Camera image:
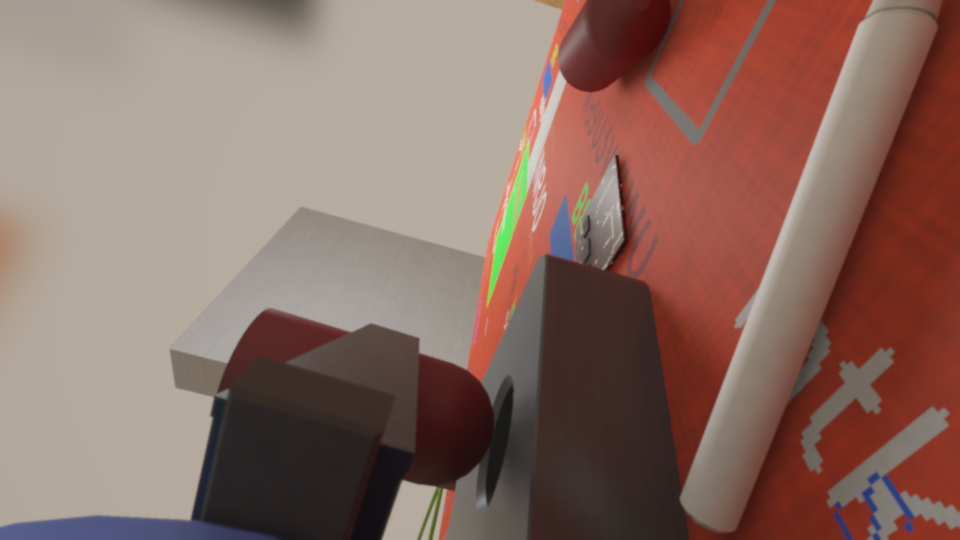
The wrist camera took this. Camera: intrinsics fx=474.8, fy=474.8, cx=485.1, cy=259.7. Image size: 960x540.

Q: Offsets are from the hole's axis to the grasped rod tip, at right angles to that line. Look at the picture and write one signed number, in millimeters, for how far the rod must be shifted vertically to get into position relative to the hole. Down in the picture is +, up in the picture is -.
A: +0.7 mm
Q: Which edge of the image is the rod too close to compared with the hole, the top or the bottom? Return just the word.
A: top
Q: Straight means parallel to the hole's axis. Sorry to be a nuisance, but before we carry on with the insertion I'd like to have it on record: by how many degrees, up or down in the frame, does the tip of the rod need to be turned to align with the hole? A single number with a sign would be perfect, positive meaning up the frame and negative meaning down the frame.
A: +2°
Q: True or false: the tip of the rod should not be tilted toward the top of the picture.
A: False
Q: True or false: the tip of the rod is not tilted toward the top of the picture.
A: True
